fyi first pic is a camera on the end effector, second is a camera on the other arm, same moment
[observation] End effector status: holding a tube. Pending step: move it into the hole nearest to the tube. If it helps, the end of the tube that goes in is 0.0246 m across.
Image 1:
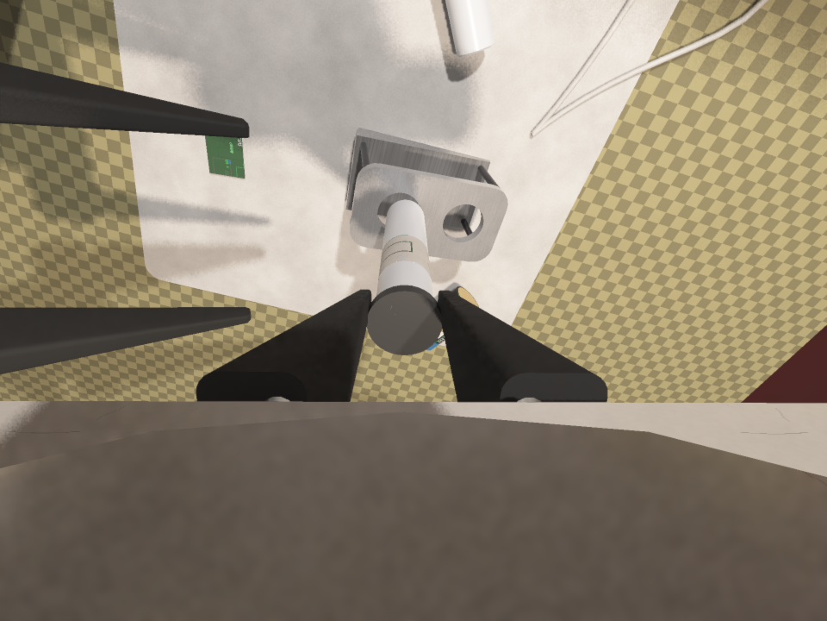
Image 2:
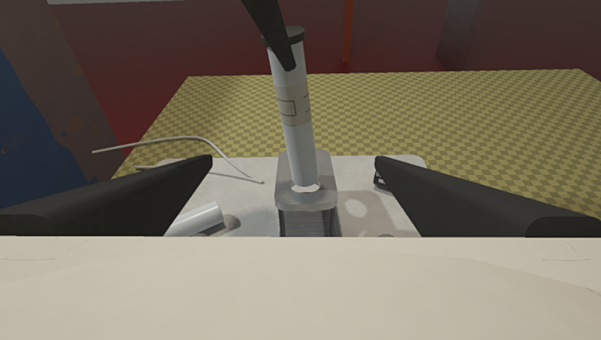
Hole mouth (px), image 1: [399, 213]
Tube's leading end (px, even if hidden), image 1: [405, 218]
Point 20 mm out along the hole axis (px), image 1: [402, 227]
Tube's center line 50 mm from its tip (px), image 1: [405, 247]
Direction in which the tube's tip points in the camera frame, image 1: [-0.01, -0.51, 0.86]
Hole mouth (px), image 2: [305, 184]
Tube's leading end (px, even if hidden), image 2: [306, 178]
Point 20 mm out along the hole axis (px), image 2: [304, 165]
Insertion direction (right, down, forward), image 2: [0.04, 0.86, 0.50]
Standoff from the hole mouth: 3.5 mm
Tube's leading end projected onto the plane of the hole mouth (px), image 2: [306, 182]
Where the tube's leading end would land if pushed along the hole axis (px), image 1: [404, 215]
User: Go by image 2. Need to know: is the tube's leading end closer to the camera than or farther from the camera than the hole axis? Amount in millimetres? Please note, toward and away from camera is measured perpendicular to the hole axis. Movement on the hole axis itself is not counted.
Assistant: Farther, 4.0 mm
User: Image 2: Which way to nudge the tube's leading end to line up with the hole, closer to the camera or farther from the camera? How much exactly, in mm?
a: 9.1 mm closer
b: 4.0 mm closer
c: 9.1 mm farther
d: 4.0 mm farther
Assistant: b
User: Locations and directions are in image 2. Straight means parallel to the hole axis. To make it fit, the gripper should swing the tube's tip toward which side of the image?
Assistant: Left
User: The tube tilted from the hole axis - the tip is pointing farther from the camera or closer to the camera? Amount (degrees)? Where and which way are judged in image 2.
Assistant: Farther, 8 degrees
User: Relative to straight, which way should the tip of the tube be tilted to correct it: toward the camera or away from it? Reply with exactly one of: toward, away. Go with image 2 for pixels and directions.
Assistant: toward
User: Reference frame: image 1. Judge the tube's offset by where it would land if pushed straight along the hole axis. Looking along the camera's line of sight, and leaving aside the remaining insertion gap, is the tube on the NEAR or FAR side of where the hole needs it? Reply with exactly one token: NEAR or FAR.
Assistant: FAR
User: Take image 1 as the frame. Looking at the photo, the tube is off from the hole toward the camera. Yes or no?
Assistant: No
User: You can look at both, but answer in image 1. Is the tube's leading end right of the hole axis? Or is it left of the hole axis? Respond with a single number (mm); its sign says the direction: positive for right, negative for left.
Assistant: 3.3
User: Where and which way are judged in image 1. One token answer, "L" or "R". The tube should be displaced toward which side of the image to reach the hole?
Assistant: L
